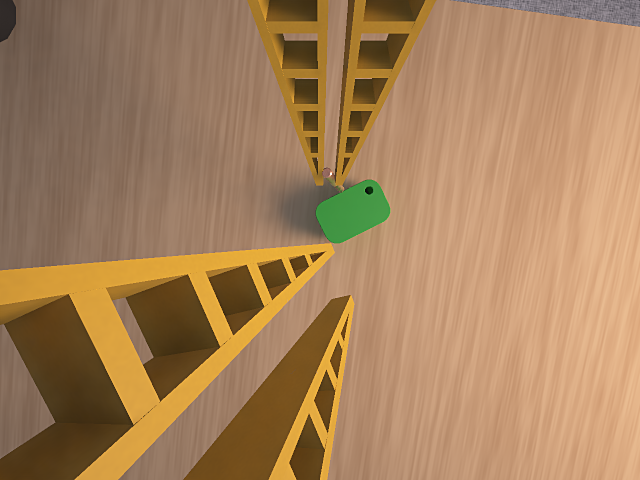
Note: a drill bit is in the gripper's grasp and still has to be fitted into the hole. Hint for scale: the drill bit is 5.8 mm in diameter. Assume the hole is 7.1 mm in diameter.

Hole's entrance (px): (369, 190)
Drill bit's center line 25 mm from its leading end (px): (338, 186)
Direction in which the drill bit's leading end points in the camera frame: [0.20, -0.06, 0.98]
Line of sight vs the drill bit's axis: 10°

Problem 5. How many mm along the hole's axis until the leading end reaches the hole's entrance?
Hard to tell from nearly end-on: probably 0 to 15 mm. A look from the side would settle it.
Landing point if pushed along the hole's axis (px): (341, 190)
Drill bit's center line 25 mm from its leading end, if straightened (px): (344, 186)

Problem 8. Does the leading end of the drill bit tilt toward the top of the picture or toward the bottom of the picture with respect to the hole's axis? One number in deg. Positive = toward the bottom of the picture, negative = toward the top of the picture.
0

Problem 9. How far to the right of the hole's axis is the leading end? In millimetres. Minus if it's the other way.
-24.4

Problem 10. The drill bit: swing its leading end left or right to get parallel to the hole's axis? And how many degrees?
12° left

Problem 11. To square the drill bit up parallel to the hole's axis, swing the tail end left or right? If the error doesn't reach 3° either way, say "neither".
Right
